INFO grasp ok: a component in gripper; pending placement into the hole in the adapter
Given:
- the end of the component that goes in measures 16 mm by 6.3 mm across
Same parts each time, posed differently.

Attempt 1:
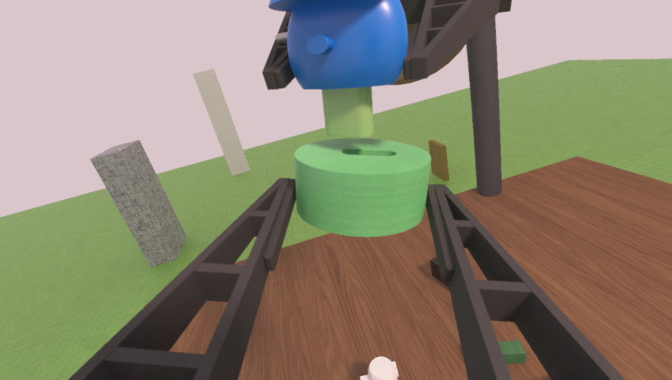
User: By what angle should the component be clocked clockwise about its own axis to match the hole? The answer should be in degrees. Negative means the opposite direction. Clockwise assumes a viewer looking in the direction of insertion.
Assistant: -29.6
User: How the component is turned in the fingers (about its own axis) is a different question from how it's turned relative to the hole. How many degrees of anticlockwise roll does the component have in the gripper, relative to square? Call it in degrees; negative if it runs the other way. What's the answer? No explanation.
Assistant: -15.8
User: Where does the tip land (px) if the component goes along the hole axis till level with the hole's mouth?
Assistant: (348, 151)
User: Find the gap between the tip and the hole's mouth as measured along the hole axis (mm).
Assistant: 5.1 mm

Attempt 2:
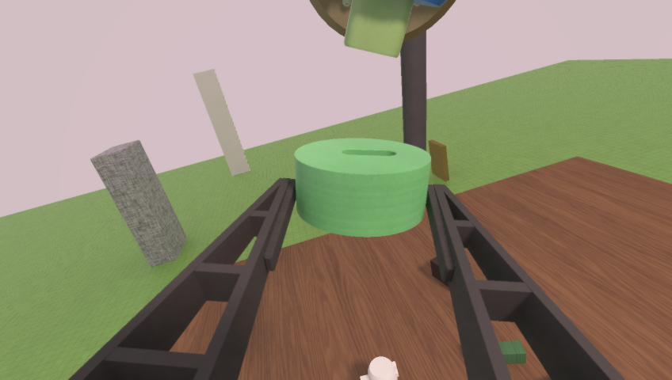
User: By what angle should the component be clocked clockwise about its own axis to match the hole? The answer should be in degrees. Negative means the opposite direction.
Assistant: -0.2
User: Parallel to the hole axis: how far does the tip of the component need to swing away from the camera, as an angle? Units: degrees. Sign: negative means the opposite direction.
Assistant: -4.4
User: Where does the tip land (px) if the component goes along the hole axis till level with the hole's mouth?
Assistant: (366, 149)
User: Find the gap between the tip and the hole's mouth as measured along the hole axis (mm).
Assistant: 28.4 mm

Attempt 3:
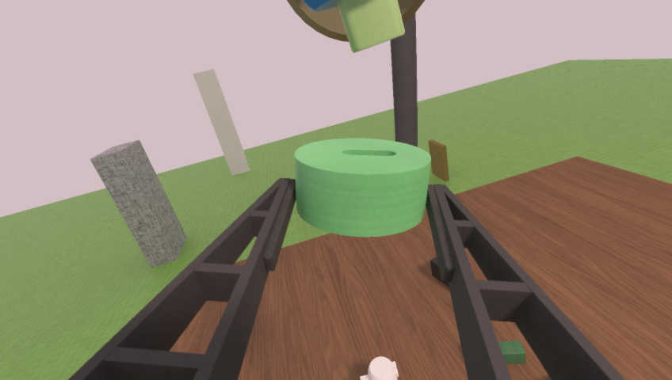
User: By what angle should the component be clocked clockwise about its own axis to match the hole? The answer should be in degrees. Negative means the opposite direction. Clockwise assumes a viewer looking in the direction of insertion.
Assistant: 0.0
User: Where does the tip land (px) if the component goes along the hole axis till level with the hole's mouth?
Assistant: (372, 146)
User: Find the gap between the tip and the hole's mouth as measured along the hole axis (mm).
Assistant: 30.6 mm

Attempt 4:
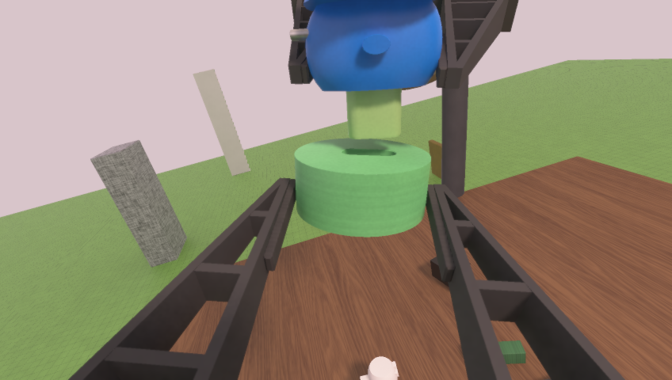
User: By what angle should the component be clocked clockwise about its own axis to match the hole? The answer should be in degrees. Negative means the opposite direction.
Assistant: +2.9
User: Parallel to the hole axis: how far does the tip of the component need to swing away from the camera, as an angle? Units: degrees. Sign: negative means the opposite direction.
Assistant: -1.2
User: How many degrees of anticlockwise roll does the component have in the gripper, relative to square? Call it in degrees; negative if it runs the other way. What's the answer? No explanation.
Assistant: +11.5
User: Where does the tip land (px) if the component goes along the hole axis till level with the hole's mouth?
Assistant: (373, 151)
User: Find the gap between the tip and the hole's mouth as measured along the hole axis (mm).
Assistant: 4.7 mm
